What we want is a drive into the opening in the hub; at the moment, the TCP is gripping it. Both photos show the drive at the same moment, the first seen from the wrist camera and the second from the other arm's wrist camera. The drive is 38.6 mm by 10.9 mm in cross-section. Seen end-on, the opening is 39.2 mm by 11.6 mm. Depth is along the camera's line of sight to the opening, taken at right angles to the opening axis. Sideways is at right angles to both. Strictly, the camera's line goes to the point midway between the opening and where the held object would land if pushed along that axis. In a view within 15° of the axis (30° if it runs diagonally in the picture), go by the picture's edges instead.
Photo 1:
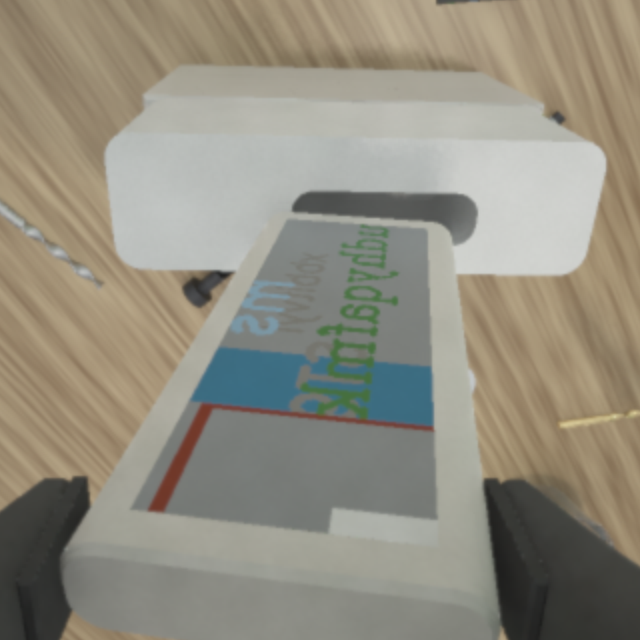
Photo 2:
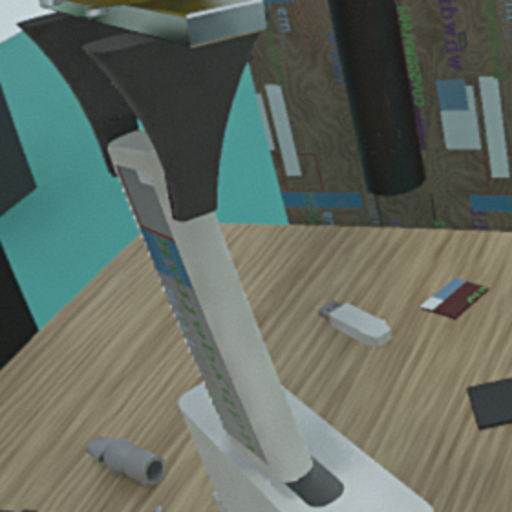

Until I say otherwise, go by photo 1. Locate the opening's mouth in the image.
[384, 219]

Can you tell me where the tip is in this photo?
[357, 241]

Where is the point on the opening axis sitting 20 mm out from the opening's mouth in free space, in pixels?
[397, 254]

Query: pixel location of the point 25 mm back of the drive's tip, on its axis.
[345, 290]

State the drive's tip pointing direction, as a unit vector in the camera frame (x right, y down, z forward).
[0.14, -0.46, 0.88]

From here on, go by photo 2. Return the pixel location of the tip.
[270, 452]

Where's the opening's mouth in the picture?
[294, 466]

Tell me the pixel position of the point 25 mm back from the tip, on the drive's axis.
[237, 378]

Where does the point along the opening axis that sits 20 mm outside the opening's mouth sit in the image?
[275, 411]

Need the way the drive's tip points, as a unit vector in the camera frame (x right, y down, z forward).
[0.24, 0.85, 0.46]

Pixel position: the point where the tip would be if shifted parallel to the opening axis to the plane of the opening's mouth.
[273, 462]

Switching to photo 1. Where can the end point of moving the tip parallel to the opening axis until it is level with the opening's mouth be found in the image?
[355, 234]

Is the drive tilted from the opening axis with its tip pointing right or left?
Right

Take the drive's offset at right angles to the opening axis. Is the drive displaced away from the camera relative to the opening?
Yes

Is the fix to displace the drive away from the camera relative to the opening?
No

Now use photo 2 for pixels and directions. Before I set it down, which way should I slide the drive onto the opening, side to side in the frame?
Right

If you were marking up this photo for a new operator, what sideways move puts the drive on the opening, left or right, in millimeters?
Right, 5 mm

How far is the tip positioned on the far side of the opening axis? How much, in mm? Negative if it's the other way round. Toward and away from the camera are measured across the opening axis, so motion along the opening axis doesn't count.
+4

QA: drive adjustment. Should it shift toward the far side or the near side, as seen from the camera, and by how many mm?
Near side, 4 mm
